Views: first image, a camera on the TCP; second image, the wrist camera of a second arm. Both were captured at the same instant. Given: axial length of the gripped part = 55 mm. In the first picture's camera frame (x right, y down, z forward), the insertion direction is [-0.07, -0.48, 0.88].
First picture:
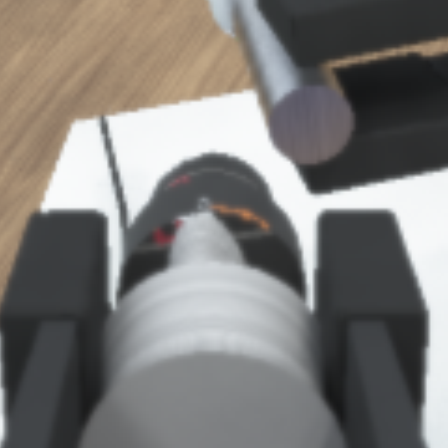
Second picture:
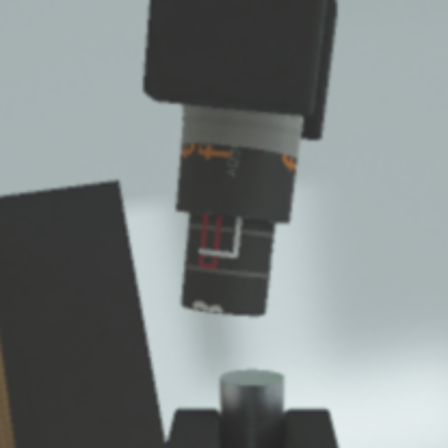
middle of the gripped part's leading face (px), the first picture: [211, 210]
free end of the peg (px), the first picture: [310, 125]
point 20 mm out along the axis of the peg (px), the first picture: [341, 202]
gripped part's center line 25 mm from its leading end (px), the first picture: [212, 305]
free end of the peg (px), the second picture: [252, 377]
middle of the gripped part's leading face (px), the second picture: [223, 310]
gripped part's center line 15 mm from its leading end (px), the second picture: [232, 215]
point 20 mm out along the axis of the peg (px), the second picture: [252, 240]
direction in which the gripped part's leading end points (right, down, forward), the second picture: [-0.11, 0.97, 0.22]
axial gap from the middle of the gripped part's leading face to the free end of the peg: 7.9 mm
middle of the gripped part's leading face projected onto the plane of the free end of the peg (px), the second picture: [223, 358]
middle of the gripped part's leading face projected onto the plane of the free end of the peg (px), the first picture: [205, 180]
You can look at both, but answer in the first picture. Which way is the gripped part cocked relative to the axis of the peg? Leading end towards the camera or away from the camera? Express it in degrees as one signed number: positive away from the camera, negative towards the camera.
7.0
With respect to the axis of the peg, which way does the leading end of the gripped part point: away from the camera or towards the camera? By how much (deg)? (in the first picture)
7.0° away
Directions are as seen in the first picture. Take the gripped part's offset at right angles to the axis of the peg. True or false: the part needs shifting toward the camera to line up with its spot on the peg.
True
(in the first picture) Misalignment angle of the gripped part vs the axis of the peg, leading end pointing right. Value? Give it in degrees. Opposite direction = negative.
3.6
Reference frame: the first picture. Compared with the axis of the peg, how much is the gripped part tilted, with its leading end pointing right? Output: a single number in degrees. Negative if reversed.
3.6
